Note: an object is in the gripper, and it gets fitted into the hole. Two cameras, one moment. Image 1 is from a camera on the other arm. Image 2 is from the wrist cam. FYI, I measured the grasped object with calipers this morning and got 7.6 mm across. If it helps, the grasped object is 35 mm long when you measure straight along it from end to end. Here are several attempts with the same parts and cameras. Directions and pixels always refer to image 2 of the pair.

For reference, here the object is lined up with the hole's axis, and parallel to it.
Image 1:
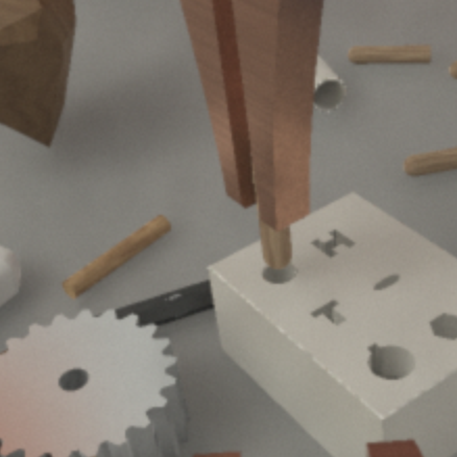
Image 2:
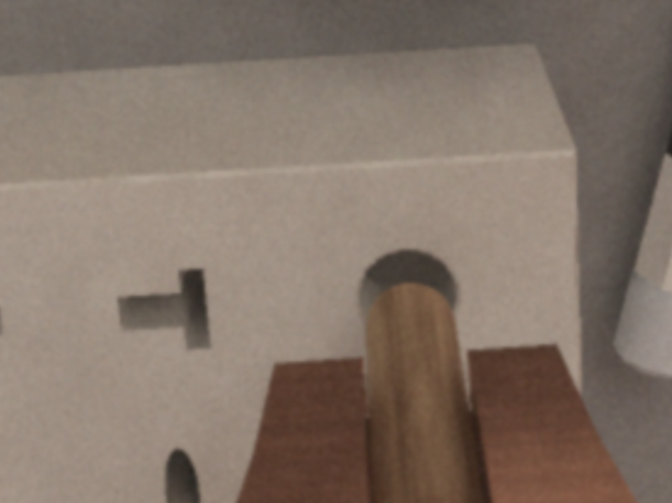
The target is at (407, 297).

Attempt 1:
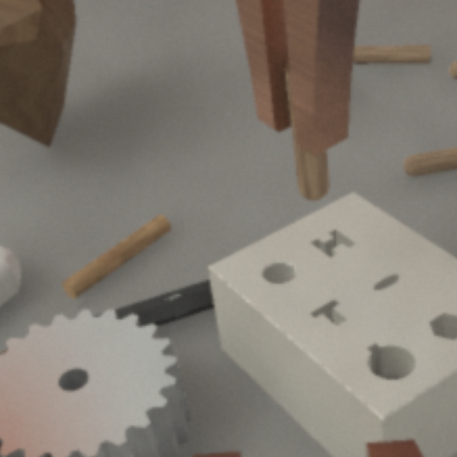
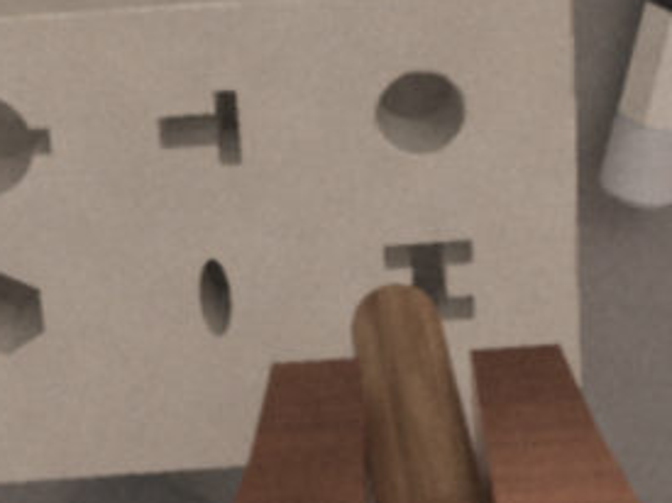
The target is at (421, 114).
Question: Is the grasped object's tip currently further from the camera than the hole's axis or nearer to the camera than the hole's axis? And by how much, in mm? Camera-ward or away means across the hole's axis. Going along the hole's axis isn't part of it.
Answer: 9 mm further

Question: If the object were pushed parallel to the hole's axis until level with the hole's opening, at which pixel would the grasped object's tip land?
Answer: (378, 208)

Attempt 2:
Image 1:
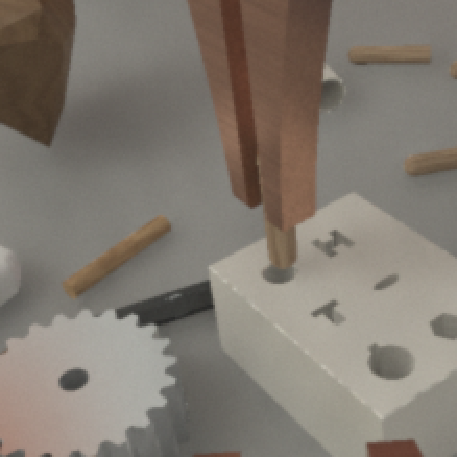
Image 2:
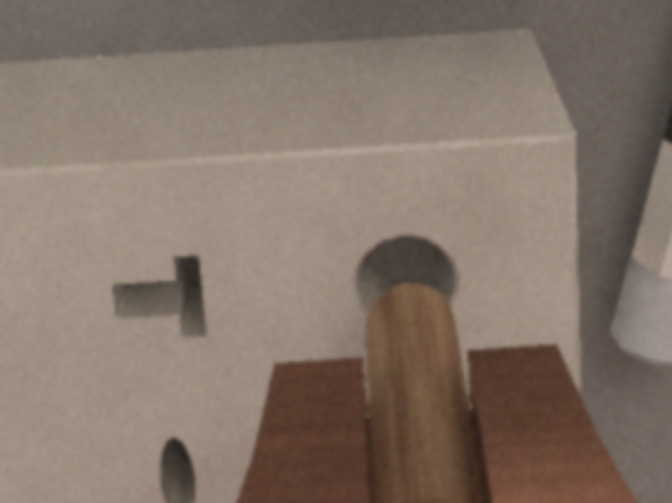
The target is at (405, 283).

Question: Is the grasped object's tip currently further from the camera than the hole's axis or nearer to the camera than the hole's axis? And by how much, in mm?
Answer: 2 mm further

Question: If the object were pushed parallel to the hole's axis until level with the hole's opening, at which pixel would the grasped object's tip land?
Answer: (408, 301)

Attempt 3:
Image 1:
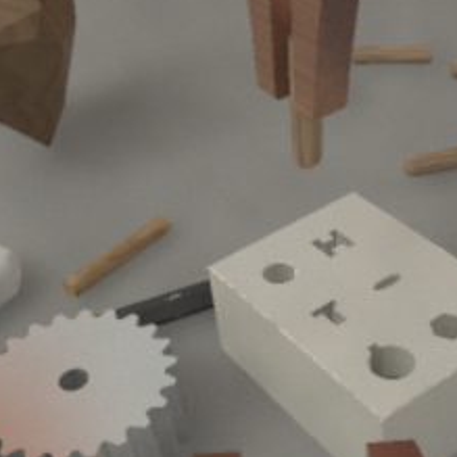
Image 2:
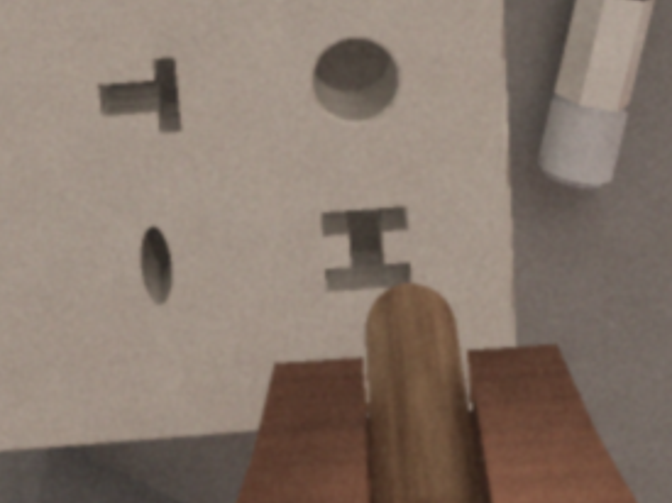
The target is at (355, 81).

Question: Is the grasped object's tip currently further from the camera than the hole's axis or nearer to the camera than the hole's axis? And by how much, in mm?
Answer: 13 mm further

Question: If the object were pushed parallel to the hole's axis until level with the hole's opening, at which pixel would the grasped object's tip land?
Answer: (385, 200)

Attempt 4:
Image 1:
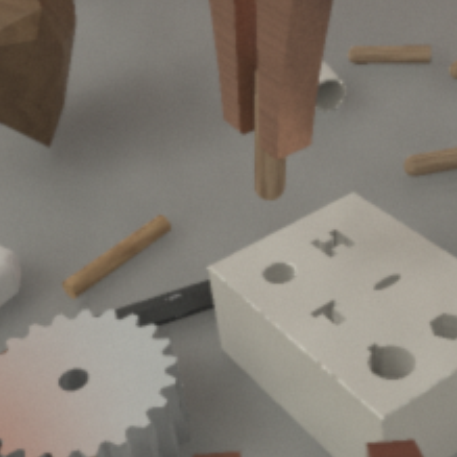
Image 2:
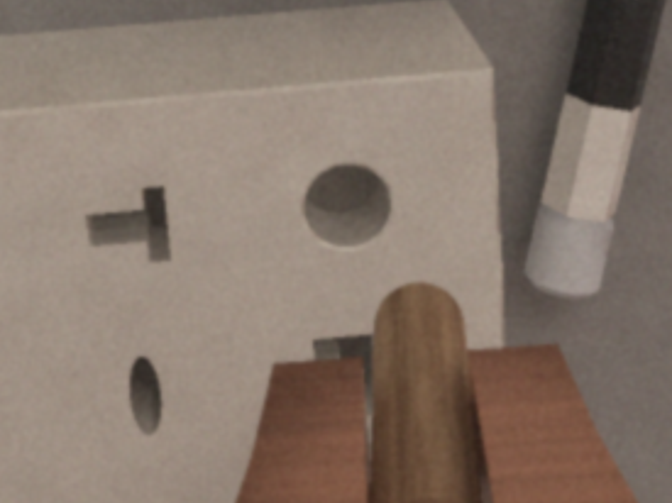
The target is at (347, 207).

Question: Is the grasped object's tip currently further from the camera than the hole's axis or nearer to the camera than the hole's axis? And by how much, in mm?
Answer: 3 mm further

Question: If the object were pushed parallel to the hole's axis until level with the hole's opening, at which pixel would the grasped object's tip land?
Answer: (391, 222)
